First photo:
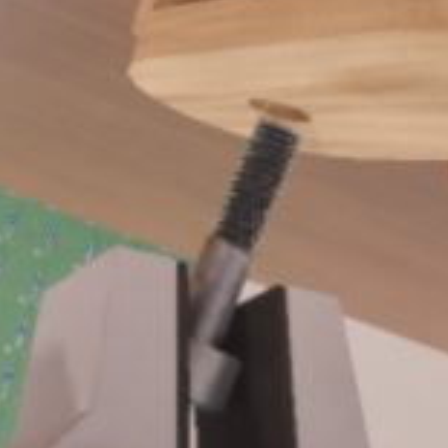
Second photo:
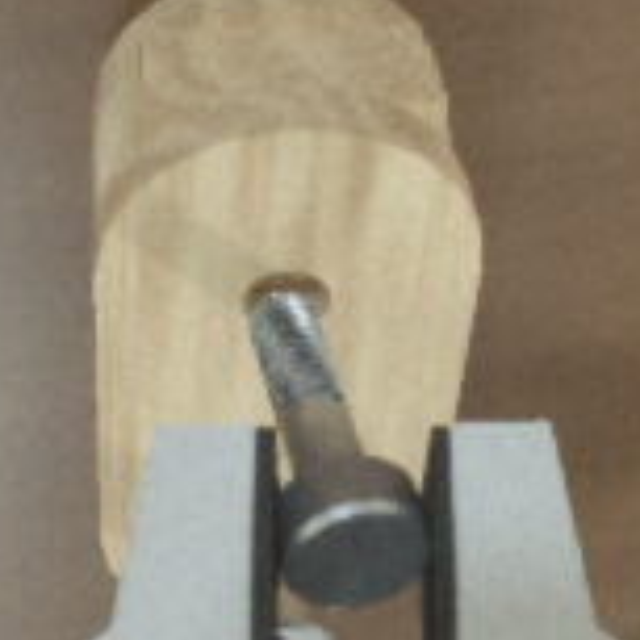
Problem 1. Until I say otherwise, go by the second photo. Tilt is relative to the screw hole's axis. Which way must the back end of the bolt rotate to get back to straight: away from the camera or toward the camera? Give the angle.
Away from the camera, 8°
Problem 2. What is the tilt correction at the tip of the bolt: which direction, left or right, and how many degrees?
Right, 7°
